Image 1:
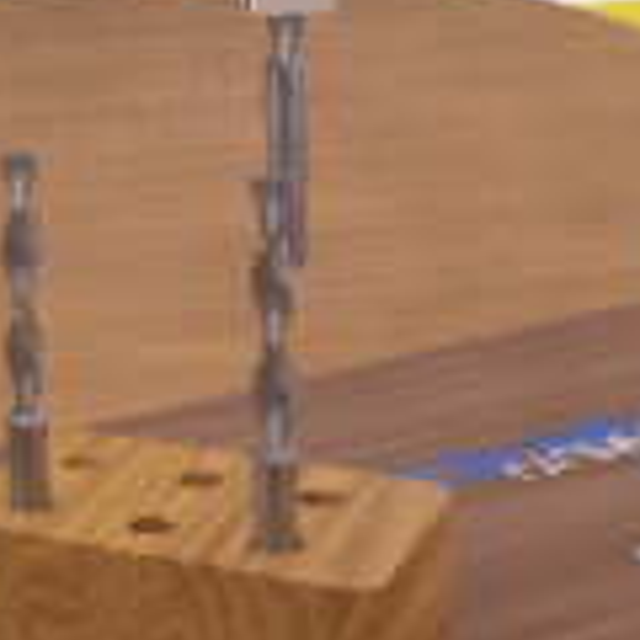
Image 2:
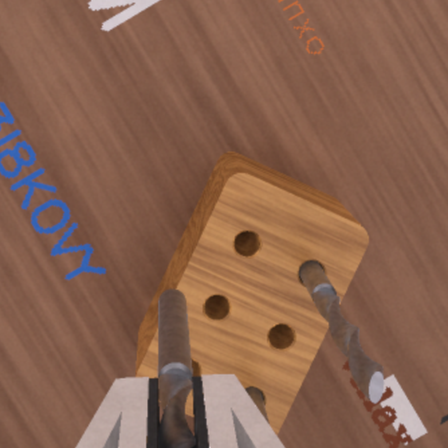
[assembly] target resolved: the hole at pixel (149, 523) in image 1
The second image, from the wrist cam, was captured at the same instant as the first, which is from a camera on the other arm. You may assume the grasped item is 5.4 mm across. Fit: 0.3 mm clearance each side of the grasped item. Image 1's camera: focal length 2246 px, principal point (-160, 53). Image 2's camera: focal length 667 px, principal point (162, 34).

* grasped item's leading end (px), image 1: (287, 264)
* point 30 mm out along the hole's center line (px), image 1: (143, 297)
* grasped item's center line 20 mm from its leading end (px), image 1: (285, 121)
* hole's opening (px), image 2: (281, 337)
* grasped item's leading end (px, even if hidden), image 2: (172, 301)
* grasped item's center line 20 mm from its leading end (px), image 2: (174, 354)
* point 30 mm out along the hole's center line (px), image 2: (309, 414)
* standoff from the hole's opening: 26 mm
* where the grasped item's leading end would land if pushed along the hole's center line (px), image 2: (170, 252)
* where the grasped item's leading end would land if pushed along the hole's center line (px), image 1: (289, 446)
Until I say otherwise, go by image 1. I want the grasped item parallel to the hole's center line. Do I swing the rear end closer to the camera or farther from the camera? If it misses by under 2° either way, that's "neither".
neither
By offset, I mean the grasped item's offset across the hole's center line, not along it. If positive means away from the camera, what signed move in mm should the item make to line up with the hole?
-28 mm
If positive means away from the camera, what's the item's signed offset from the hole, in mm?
+28 mm
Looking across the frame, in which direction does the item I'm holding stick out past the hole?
To the right.
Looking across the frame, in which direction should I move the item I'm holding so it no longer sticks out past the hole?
To the left.
